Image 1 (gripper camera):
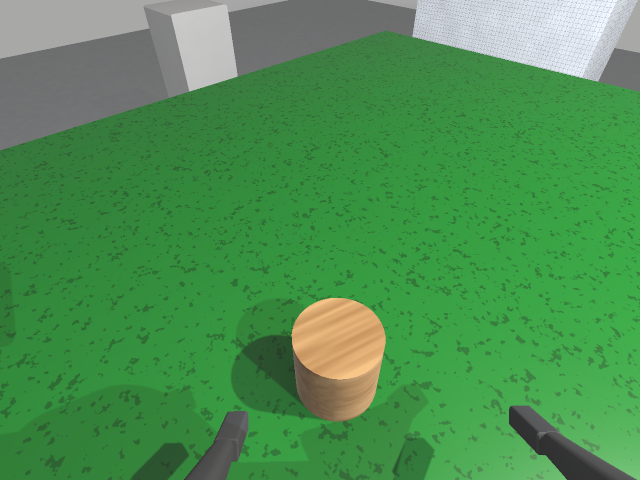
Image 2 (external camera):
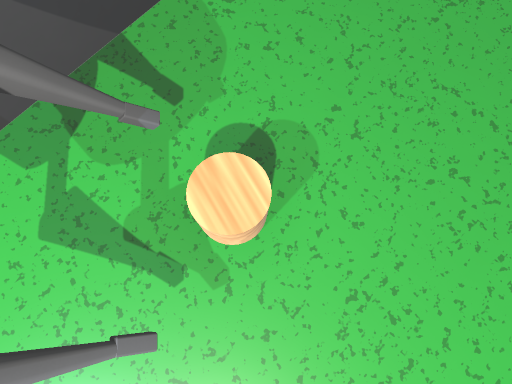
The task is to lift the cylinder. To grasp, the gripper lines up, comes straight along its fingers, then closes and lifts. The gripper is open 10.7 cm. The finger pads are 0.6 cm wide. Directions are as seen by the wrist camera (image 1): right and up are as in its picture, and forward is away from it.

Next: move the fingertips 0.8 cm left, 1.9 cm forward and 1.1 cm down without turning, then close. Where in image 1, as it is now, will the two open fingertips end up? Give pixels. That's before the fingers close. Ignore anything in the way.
(239, 423) and (471, 419)

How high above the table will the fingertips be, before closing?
2.4 cm

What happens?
The fingers miss it, and close on air.

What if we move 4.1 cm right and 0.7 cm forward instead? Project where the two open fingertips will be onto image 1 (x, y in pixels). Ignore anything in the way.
(346, 412) and (594, 407)
